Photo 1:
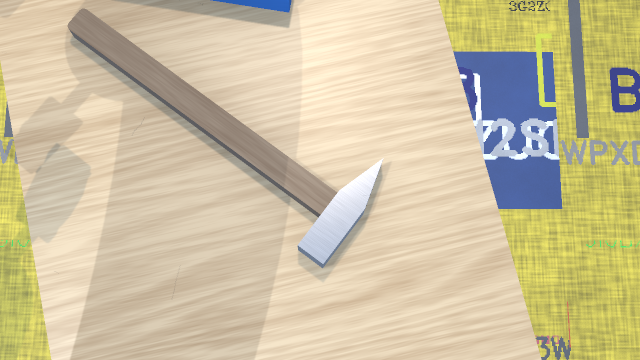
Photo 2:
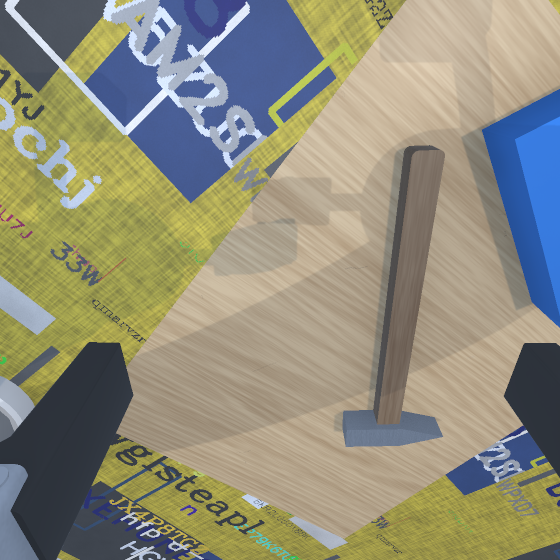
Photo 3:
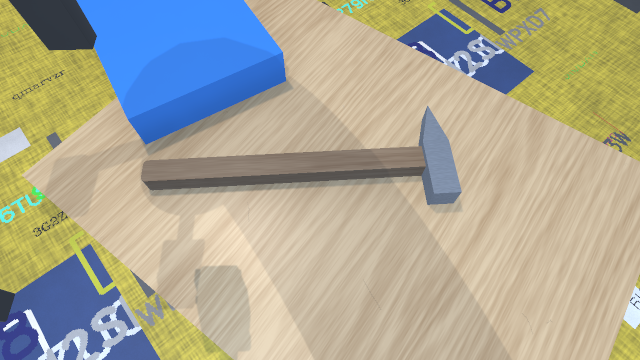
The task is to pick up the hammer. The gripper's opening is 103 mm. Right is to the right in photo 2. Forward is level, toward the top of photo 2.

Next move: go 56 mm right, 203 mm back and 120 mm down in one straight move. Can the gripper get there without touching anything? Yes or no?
Yes
